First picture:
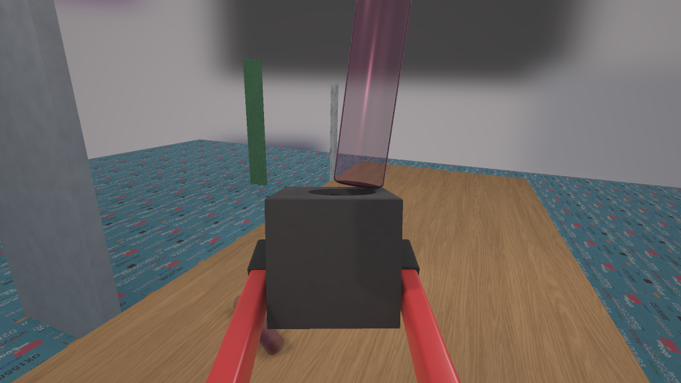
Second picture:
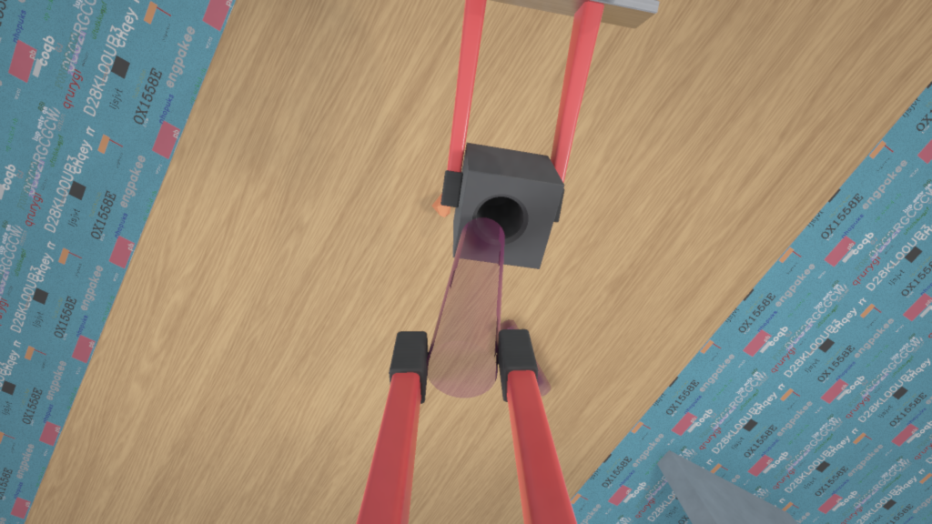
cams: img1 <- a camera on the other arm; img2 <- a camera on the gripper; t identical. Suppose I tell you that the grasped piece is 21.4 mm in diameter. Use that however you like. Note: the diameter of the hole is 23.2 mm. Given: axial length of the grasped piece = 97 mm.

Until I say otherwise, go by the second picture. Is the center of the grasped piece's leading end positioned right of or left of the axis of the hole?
left

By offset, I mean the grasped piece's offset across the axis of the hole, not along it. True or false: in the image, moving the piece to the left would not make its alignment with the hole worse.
False
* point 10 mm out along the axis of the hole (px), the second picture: x=502, y=229
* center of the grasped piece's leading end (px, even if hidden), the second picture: x=482, y=237
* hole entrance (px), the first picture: x=342, y=191
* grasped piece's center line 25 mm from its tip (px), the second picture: x=479, y=260
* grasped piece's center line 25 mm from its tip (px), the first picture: x=366, y=124
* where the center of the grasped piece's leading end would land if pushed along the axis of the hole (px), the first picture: x=358, y=189

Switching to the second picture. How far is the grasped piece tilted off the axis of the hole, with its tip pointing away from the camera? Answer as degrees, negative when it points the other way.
5

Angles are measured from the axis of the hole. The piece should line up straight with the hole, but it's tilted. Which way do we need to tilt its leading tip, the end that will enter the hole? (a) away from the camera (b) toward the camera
b
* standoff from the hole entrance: 2 mm

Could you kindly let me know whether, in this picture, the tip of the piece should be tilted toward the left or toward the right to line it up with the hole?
The tip should be tilted toward the left.

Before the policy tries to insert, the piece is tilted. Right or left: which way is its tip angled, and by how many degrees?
Right, 6 degrees
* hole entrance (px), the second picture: x=500, y=220
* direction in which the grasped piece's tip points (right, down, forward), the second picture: [0.10, -0.45, 0.89]
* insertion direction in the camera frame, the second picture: [-0.02, -0.51, 0.86]
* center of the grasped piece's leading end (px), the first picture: x=358, y=184
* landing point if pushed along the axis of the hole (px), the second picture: x=482, y=235
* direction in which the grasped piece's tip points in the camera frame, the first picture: [-0.13, 0.98, 0.14]

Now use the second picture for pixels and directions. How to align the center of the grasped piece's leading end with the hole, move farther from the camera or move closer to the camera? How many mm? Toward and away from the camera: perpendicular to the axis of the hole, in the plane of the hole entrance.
7 mm closer

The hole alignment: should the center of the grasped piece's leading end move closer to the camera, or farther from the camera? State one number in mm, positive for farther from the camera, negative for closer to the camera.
-7

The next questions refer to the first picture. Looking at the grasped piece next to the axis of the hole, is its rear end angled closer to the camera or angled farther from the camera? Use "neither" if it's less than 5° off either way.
neither

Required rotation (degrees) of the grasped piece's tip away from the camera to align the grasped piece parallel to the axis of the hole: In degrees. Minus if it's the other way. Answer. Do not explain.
-2

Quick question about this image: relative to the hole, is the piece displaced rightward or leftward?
It's displaced rightward.

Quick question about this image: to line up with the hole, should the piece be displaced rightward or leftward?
It should be displaced leftward.
